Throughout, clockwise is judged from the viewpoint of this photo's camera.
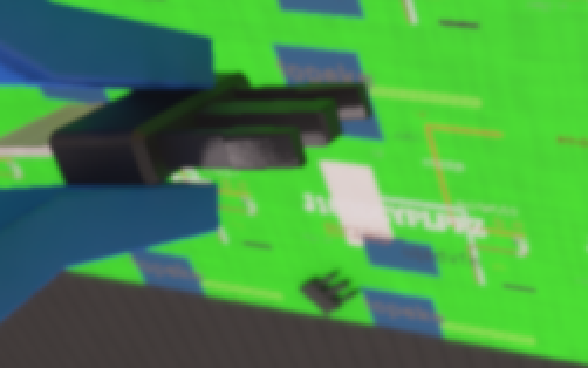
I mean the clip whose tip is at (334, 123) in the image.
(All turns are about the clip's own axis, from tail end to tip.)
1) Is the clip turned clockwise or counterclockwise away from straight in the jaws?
counterclockwise

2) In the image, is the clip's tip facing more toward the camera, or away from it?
toward
